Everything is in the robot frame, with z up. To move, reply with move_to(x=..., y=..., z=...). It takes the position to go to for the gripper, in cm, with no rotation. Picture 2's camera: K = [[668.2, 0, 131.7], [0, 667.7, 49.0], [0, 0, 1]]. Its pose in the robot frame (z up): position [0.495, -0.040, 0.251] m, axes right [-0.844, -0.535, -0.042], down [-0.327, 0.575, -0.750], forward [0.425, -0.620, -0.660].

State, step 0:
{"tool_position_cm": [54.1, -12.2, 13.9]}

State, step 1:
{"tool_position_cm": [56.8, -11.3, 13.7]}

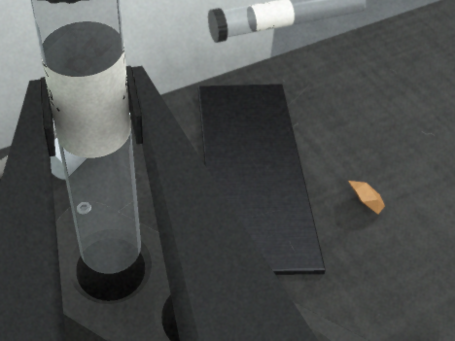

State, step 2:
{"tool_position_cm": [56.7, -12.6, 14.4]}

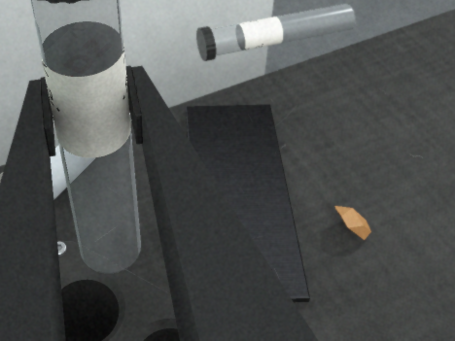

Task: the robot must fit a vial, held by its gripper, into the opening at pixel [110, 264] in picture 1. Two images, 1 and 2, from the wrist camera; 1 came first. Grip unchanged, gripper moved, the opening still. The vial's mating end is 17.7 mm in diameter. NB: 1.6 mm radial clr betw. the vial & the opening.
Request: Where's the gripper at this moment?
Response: [56.7, -12.6, 14.4]
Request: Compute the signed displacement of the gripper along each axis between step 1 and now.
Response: [-0.1, -1.3, 0.7]
